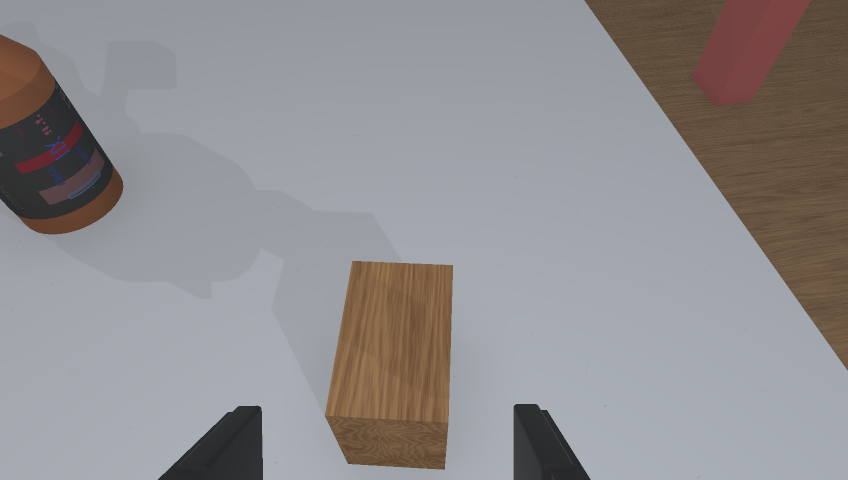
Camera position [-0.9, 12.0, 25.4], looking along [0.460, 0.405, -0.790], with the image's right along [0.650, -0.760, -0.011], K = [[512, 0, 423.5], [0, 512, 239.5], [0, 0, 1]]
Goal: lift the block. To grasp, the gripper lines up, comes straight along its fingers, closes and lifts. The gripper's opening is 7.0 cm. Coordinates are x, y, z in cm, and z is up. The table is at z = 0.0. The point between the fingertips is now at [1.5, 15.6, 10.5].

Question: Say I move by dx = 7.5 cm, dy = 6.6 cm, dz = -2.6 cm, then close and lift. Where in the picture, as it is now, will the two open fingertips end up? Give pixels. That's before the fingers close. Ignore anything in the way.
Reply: [319, 230] and [478, 229]

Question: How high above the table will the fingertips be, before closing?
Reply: 7.9 cm

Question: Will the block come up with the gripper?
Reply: No

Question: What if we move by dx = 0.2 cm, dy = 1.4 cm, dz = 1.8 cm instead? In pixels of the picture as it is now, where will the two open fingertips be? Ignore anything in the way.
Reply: [217, 389] and [482, 387]

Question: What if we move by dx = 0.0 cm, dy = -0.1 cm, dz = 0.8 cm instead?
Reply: [256, 443] and [519, 441]
